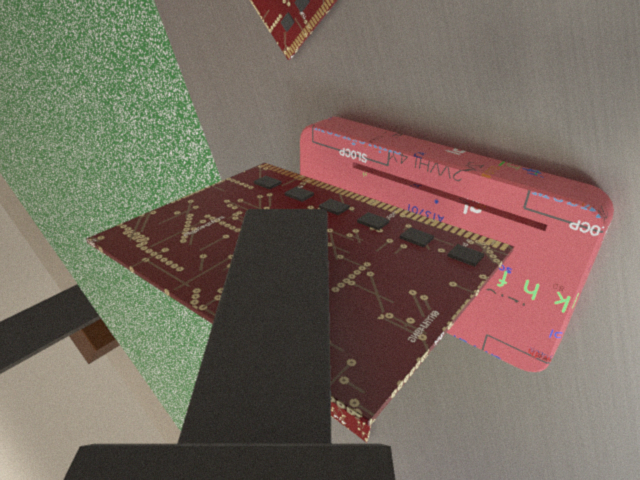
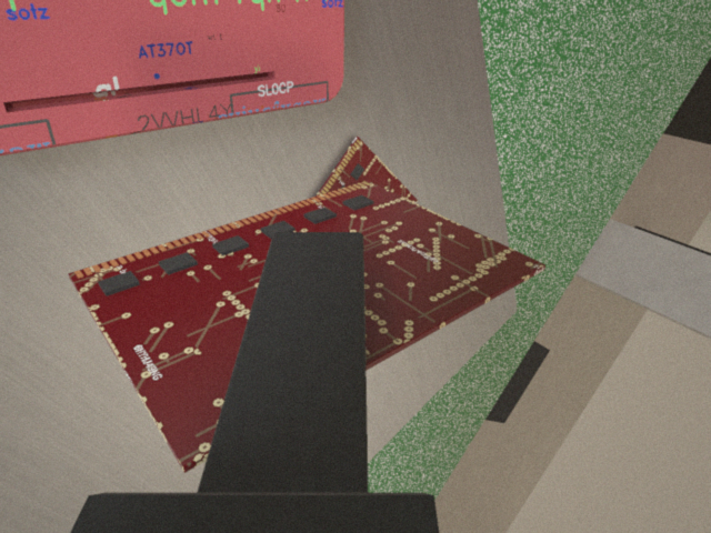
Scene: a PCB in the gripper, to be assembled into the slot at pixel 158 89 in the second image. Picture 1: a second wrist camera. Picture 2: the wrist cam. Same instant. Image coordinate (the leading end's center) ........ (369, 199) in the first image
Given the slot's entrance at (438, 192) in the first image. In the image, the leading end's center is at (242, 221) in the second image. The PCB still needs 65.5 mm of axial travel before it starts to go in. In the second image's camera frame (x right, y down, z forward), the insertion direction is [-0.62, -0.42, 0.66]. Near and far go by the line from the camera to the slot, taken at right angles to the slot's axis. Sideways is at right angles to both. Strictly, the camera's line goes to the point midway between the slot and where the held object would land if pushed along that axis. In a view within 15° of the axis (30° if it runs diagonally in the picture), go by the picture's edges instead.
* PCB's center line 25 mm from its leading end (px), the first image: (319, 230)
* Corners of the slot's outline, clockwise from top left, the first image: (354, 162), (545, 224), (543, 230), (353, 168)
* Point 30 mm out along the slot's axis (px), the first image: (404, 218)
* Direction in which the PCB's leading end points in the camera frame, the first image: [0.62, -0.42, 0.66]
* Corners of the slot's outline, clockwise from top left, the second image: (6, 101), (272, 71), (273, 79), (10, 112)
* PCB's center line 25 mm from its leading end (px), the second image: (289, 256)
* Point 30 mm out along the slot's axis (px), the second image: (194, 106)
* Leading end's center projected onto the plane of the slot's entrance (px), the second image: (158, 158)
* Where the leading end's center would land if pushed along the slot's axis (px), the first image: (457, 143)
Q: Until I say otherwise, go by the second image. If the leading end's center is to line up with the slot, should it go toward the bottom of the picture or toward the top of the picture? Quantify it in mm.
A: 24.2 mm up
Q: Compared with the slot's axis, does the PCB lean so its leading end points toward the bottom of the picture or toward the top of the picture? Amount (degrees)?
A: 0.0 deg
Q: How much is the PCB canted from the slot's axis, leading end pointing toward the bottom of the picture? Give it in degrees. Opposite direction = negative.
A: 0.0
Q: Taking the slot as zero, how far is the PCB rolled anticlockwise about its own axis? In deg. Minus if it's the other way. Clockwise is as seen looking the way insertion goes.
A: 1.5
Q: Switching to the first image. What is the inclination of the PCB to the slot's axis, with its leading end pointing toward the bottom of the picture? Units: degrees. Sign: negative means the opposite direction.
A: 0.0
